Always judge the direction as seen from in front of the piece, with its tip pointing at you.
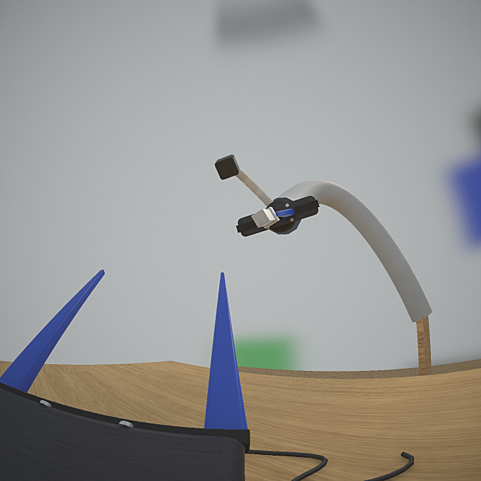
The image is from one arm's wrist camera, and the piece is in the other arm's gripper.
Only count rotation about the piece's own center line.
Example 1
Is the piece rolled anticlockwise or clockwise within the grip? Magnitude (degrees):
anticlockwise, 14 degrees
